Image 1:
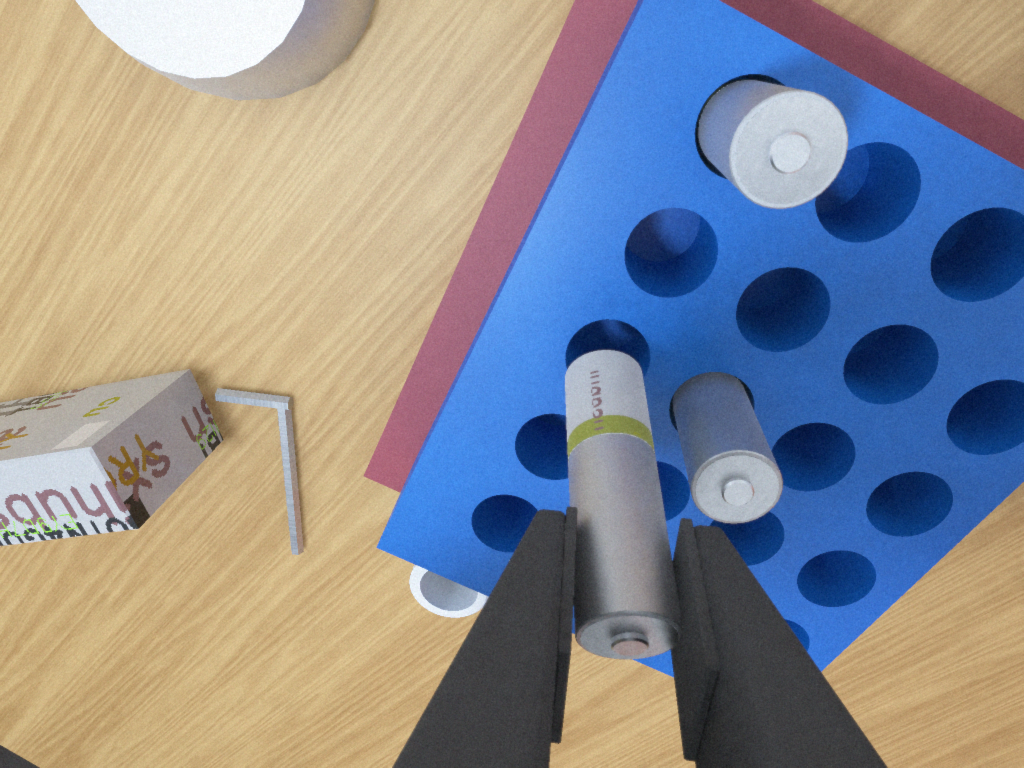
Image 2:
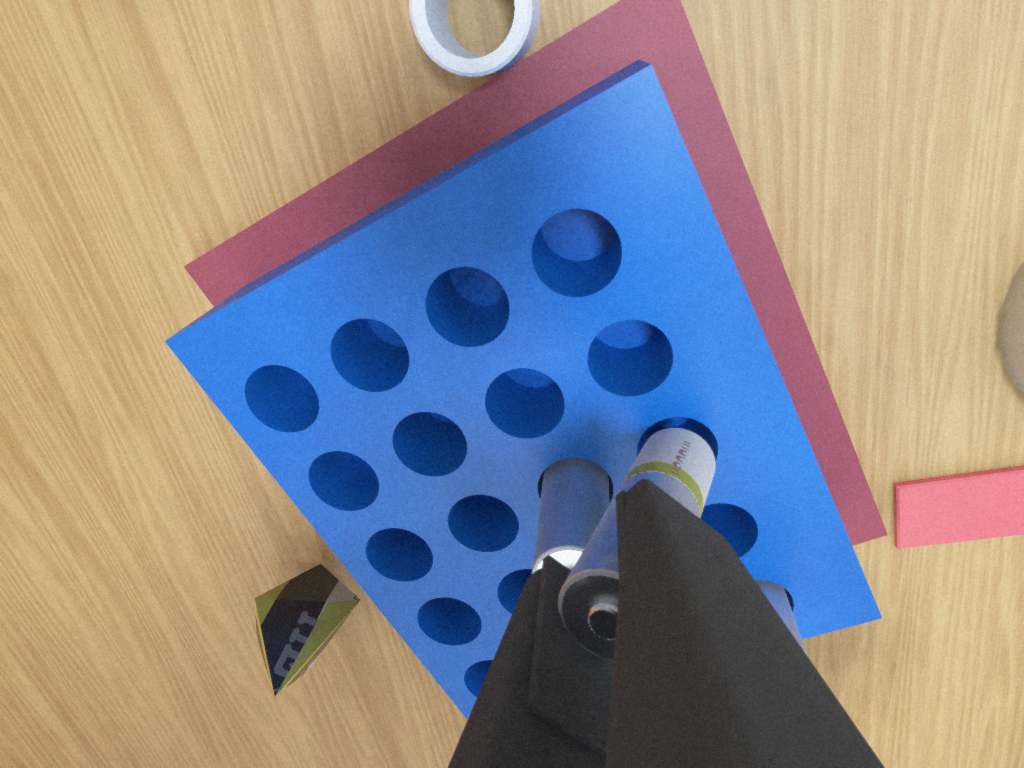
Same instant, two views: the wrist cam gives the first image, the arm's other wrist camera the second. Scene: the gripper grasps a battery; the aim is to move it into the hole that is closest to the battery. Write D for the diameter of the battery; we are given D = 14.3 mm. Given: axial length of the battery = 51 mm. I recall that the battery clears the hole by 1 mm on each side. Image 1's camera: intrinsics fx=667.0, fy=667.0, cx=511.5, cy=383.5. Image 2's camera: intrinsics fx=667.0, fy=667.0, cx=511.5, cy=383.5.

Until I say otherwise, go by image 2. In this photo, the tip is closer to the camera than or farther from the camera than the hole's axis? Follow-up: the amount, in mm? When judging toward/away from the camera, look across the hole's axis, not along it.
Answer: closer, 1.5 mm
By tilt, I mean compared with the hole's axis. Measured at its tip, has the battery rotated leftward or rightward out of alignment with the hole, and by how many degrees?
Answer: Rightward, 15°
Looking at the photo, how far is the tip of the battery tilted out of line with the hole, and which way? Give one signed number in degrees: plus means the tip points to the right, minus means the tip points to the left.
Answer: 15°
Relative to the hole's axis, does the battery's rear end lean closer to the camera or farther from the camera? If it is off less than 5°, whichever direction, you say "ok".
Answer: closer
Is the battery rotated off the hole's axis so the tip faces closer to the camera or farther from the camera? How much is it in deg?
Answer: farther, 11°
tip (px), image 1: (603,377)
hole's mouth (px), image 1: (607,358)
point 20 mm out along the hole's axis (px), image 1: (609,408)
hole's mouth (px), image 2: (677,451)
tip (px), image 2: (677,461)
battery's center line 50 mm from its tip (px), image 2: (608,618)
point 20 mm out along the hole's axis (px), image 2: (689,512)
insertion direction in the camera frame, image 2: [0.11, -0.45, 0.89]
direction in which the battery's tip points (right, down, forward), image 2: [0.40, -0.31, 0.86]
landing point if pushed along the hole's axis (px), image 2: (674,445)
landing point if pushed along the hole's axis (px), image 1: (603,364)
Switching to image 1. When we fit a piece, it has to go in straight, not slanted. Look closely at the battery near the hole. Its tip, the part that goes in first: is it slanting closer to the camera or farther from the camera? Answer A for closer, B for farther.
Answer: A
